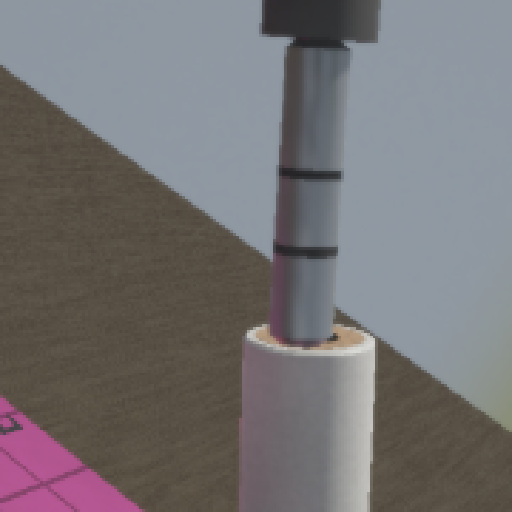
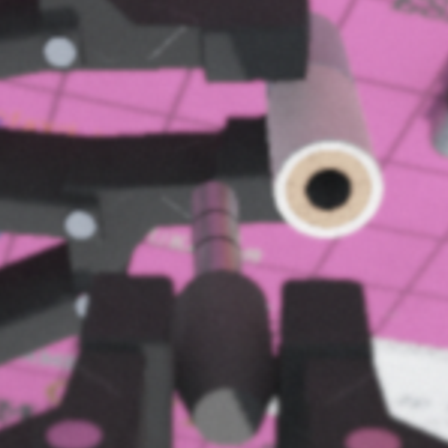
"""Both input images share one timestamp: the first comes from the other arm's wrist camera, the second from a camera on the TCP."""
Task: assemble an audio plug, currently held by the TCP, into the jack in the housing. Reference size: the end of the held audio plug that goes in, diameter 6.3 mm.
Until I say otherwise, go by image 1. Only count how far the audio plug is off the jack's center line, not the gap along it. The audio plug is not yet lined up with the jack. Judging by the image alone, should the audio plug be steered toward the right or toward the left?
Toward the right
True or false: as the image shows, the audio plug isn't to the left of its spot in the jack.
False
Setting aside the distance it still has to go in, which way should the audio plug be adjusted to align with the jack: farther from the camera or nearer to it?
Farther
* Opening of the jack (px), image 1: [309, 336]
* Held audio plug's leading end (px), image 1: [299, 343]
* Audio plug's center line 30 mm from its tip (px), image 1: [319, 39]
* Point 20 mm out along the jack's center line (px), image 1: [316, 156]
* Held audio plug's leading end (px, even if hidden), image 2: [213, 200]
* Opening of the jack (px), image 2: [328, 189]
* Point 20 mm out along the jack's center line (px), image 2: [340, 254]
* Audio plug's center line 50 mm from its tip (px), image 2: [228, 405]
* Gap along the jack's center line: 0.30 cm
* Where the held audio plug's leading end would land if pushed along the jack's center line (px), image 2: [213, 191]
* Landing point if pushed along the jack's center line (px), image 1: [298, 371]
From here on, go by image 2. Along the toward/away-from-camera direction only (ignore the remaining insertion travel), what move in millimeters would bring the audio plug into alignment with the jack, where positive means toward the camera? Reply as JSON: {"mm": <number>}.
{"mm": -1.4}
